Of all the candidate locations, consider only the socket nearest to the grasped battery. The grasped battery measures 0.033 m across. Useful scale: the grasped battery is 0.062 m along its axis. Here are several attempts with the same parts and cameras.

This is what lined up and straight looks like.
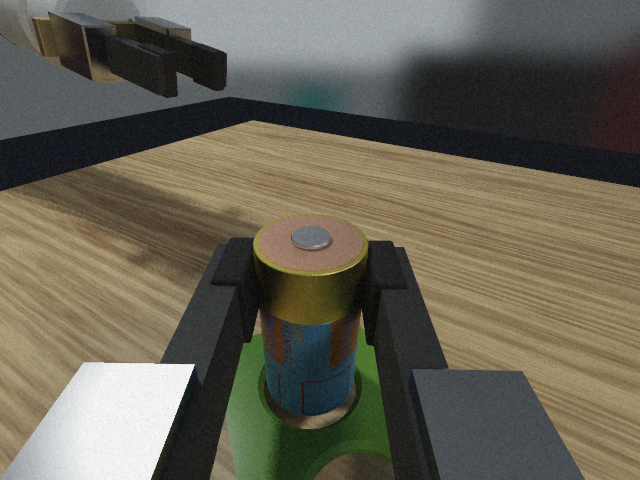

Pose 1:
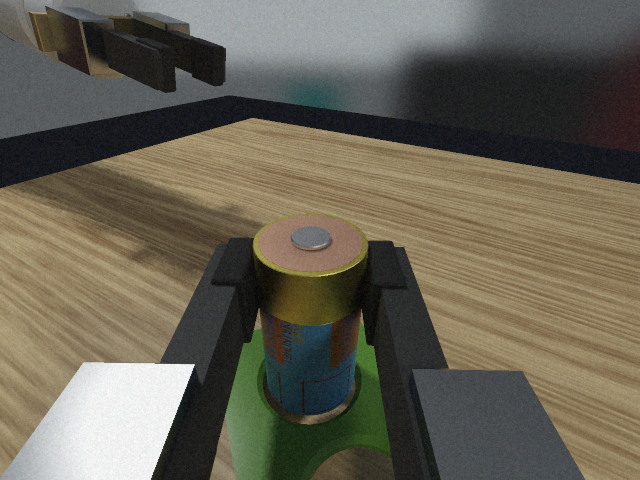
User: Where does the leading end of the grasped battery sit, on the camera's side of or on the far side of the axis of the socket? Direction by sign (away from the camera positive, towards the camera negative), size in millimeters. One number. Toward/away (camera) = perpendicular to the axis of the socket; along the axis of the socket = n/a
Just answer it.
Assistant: 0.0
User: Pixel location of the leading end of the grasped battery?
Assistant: (310, 374)
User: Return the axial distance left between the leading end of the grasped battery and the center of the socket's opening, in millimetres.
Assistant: 0.5

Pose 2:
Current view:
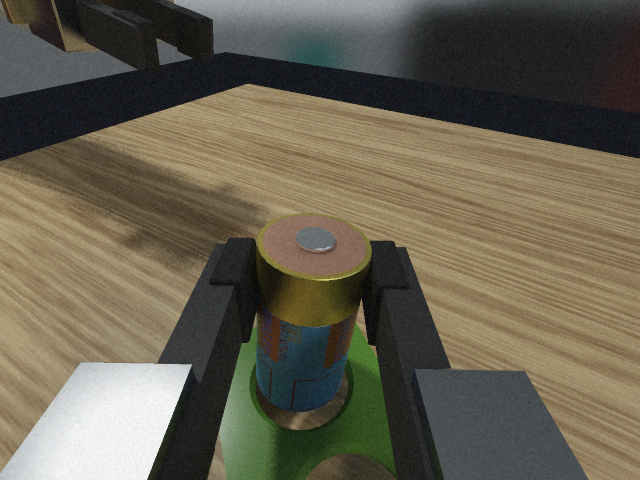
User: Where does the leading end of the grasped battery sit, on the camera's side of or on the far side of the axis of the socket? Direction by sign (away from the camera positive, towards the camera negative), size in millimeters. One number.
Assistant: +2.1
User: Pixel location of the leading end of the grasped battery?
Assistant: (299, 370)
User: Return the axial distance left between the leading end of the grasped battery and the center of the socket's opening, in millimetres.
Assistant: 1.8

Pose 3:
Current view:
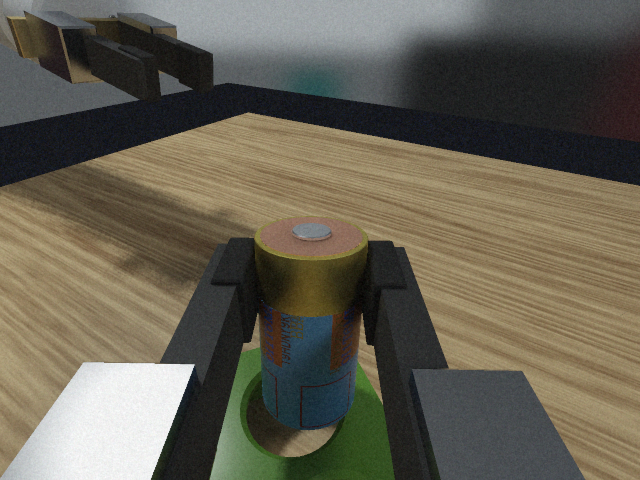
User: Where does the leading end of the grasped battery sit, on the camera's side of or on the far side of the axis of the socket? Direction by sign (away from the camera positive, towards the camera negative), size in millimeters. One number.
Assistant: -0.9
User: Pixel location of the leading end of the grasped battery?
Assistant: (308, 389)
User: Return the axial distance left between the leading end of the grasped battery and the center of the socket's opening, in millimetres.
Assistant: 9.7

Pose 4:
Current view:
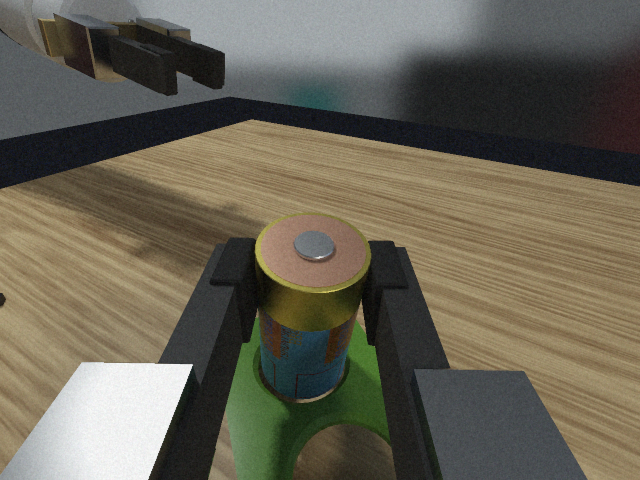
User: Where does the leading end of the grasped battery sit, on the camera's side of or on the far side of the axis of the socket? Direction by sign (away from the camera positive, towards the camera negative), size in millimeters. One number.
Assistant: -2.2
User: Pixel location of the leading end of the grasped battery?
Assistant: (303, 358)
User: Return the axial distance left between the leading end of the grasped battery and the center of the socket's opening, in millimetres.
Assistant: 3.4

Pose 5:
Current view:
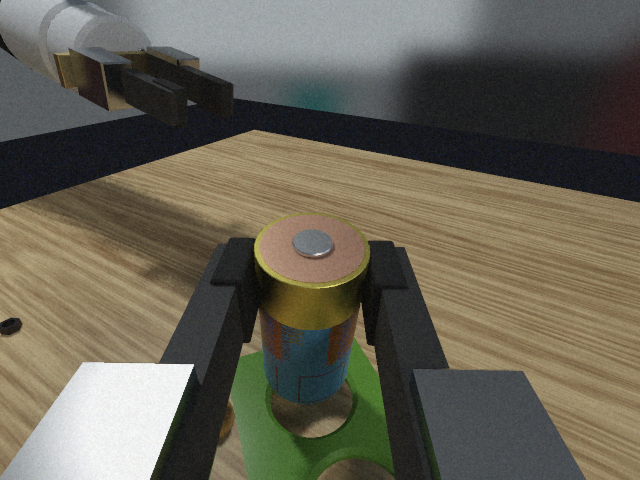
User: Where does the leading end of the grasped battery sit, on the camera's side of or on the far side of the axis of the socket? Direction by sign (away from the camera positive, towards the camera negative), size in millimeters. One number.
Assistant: -1.2
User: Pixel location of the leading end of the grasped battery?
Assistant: (306, 362)
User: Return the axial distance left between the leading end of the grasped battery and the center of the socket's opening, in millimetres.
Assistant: 21.4

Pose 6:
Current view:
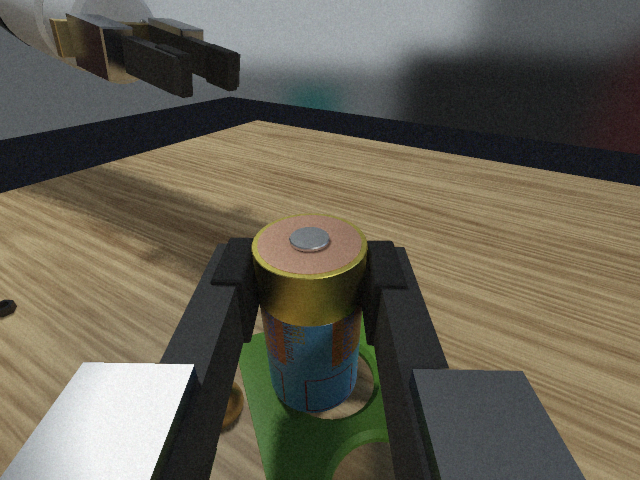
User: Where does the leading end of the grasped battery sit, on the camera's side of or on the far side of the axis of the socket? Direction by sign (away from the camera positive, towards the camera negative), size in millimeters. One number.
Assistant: -2.5
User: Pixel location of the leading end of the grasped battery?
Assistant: (313, 371)
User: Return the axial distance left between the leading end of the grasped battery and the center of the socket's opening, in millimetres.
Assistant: 3.3

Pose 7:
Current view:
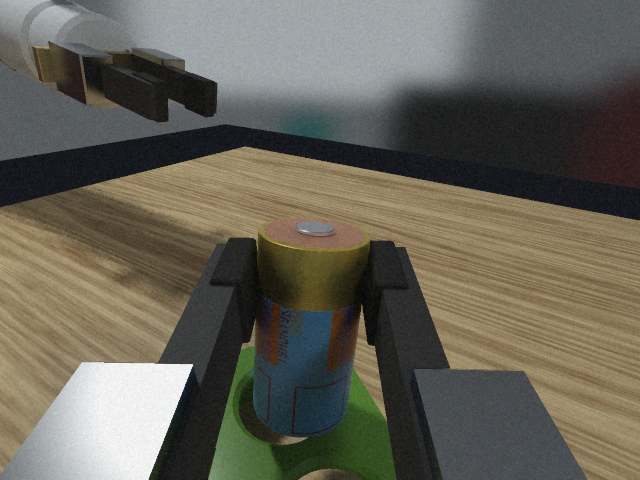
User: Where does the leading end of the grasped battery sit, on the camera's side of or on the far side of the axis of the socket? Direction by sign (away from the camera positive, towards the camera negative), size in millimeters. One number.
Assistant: -10.0
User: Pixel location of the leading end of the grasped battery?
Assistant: (300, 397)
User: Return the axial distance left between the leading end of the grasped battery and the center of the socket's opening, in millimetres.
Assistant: 11.5
